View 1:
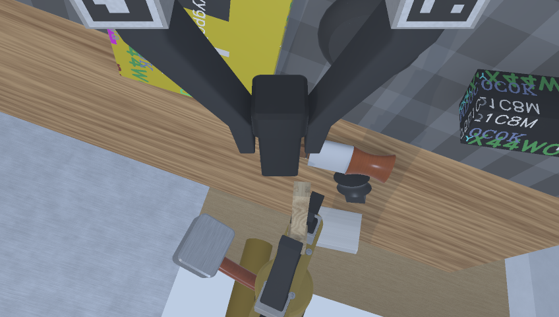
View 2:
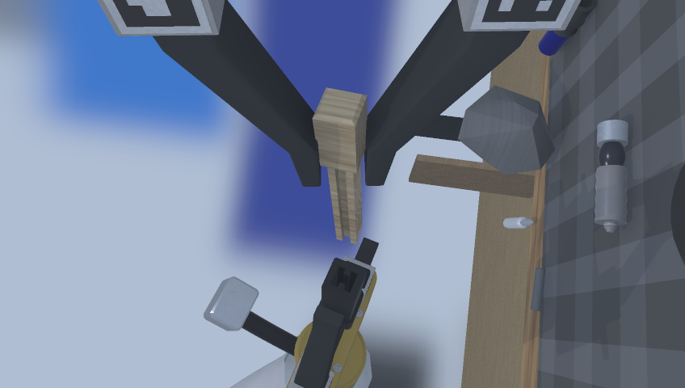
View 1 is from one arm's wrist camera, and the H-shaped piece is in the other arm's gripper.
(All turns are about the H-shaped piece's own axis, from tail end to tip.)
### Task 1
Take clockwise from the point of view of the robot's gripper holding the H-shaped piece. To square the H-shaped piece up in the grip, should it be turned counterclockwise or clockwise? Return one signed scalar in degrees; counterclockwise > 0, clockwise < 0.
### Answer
+18
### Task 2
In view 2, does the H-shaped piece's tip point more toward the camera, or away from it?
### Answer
away
